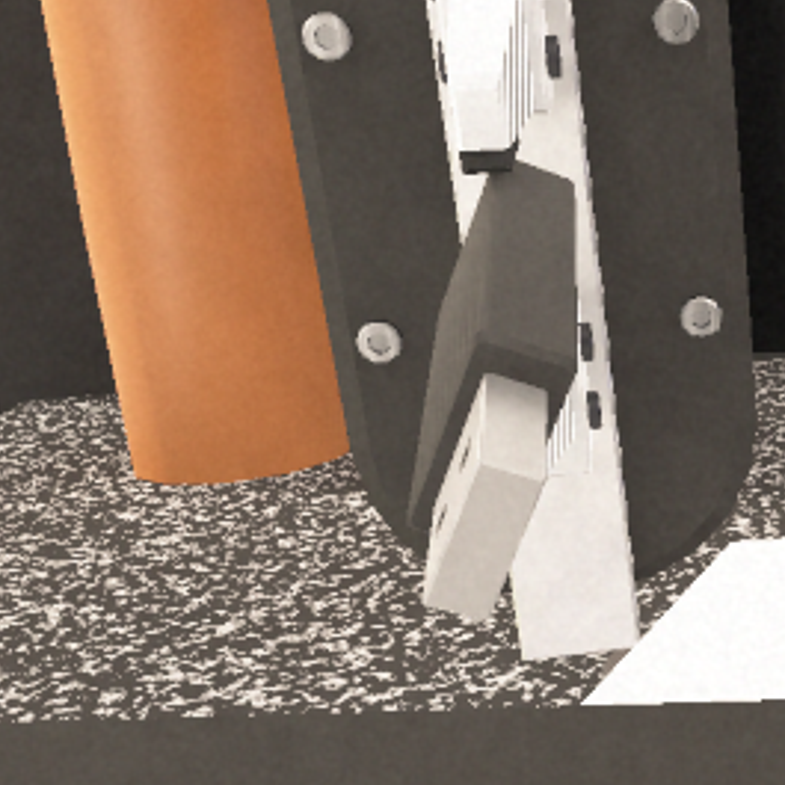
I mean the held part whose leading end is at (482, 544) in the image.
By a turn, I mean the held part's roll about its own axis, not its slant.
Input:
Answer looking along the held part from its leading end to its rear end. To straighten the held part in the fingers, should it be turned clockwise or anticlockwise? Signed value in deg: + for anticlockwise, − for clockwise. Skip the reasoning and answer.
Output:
25.8

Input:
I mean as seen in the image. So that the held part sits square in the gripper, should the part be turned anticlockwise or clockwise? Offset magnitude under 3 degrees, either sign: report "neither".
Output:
Anticlockwise
